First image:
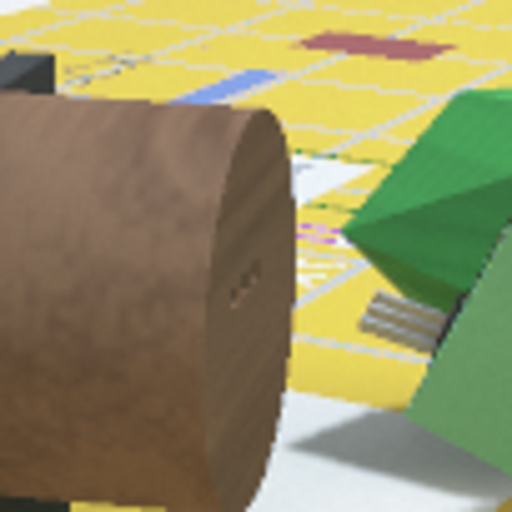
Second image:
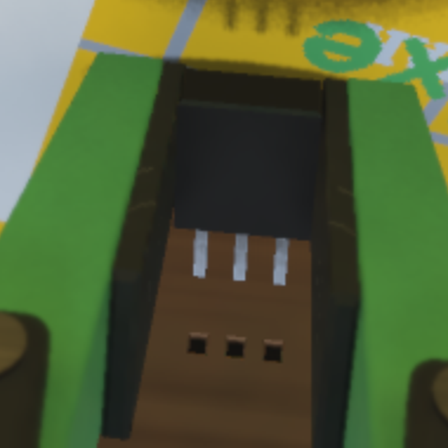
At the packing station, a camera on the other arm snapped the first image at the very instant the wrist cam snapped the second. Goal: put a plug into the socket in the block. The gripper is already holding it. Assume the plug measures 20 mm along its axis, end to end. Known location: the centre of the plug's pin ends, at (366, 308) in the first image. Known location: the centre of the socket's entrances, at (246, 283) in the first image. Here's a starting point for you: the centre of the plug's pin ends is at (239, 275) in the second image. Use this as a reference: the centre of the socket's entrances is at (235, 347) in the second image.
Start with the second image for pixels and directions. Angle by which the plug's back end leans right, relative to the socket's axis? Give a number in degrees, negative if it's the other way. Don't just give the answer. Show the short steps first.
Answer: Tip at (239, 275)
10 mm back along its center line: (245, 185)
If it were straight, that would be at (242, 214)
The difference has a component of 1.7 px right
At about 11.95 px/mm, that's 1.7 / 11.95 = 0.1 mm
Its back end leans asin(0.1 / 10) = 1° that way, so its tip points left
Answer: 1
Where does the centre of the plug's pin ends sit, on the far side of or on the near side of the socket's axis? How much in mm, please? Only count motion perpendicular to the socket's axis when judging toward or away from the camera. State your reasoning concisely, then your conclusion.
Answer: The second image: tip at (239, 275), socket at (235, 347)
The first image: tip at (366, 308), socket at (246, 283)
Let g be the gap along the axis, d the offset away from the second image's camera, and s the offset to the right in the second image
s ≈ 0.1 mm
In the second image it looks 5.5 mm out along the axis: 0.4 g + 0.91 d = 5.5
In the first image it looks 10.2 mm out along the axis: 0.98 g + 0.08 d - 0.2 s = 10.2
Solving: g = 10.3 mm, d = 1.5 mm
Answer: Far side, 1.5 mm
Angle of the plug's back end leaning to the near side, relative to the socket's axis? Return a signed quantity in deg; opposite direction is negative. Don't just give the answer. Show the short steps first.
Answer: If it were straight, the plug would be seen about 27° from end-on
It's seen about 43° from end-on
Its back end leans 43 - 27 = 16° to the far side, so its tip points to the near side
Answer: -16
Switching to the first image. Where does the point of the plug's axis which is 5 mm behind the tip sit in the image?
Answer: (422, 328)
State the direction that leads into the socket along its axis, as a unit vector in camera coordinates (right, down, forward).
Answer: [-0.98, -0.09, 0.17]
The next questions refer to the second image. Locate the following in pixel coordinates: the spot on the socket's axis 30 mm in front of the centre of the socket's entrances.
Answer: (243, 165)
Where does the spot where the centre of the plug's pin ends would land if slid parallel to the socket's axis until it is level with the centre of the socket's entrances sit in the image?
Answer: (236, 331)
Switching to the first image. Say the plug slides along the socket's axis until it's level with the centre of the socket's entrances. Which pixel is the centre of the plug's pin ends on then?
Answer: (246, 299)
